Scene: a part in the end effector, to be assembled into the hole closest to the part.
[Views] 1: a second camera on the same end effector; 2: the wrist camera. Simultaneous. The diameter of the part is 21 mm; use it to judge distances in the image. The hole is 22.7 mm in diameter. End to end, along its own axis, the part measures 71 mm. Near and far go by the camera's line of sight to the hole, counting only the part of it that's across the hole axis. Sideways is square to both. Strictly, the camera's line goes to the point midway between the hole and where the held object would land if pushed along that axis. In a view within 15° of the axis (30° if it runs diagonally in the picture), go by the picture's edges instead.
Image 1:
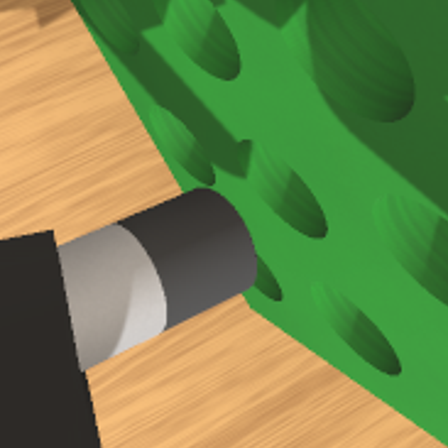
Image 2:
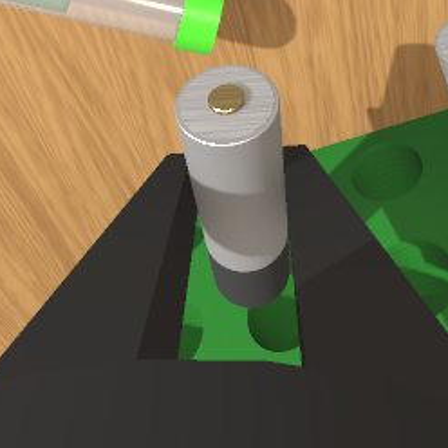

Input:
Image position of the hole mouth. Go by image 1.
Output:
(280,189)
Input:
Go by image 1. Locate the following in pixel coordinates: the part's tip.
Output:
(220,238)
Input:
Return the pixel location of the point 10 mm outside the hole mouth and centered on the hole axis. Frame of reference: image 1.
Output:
(239,222)
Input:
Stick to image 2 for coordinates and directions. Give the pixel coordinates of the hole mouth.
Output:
(284,309)
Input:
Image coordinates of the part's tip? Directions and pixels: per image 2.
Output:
(251,269)
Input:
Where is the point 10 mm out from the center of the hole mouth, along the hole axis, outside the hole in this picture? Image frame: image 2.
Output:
(270,290)
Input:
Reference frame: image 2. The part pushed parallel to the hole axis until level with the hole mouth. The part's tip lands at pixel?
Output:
(269,293)
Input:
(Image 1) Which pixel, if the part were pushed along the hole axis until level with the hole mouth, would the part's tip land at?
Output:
(270,197)
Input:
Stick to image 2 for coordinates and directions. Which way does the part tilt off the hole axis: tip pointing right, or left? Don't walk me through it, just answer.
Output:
Left
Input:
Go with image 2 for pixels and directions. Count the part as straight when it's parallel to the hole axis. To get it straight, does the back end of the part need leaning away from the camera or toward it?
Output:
Away from the camera
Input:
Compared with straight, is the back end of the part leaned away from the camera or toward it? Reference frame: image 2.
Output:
Toward the camera
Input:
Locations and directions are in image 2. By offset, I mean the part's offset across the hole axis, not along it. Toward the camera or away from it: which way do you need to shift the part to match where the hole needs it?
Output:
Toward
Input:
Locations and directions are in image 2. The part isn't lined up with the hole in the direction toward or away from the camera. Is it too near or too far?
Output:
Too far
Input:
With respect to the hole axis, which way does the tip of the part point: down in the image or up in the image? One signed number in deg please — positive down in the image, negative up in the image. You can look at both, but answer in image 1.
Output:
+12
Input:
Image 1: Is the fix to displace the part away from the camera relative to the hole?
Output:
No
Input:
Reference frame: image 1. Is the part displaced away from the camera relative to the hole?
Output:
Yes
